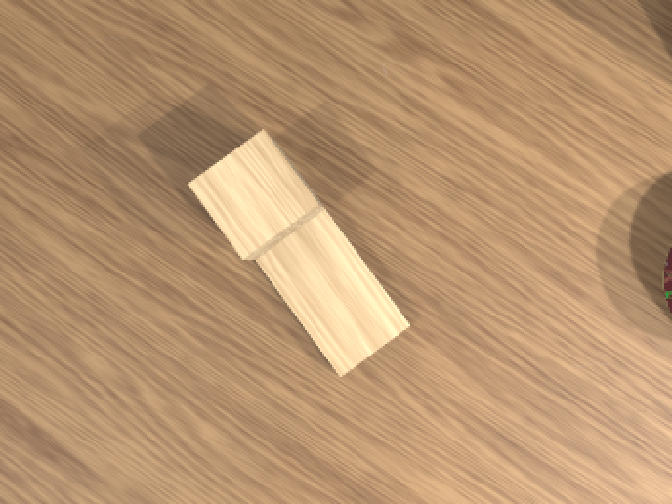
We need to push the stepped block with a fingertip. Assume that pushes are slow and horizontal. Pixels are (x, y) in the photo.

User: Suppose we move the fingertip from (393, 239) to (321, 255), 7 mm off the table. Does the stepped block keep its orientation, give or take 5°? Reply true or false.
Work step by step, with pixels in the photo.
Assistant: In the photo, it goes mostly left.
The center of mass is at (281, 224).
The push's line passes below the center of mass.
Pushing left, below the center of mass, turns it clockwise.
Answer: false
